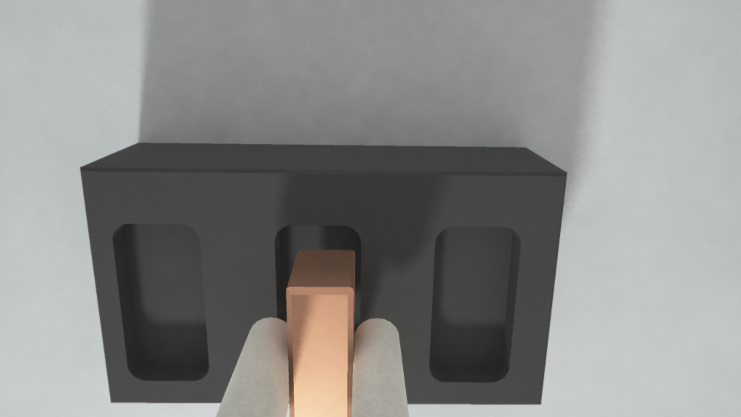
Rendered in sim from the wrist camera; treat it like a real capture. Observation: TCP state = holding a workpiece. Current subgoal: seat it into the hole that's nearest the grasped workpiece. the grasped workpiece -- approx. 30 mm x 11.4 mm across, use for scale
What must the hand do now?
It's lined up and straight, so slide it straight in.
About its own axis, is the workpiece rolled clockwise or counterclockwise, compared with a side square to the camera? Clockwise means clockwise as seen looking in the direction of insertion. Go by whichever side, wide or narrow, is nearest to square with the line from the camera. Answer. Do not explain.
Counterclockwise
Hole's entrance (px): (318, 306)
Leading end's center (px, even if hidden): (327, 315)
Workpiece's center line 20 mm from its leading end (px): (320, 368)
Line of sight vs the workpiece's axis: 27°
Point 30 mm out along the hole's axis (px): (304, 389)
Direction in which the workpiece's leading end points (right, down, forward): [-0.01, -0.28, 0.96]
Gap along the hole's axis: 0.003 m
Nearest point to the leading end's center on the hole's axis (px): (317, 312)
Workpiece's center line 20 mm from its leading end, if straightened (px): (320, 368)
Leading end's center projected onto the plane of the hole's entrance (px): (328, 310)
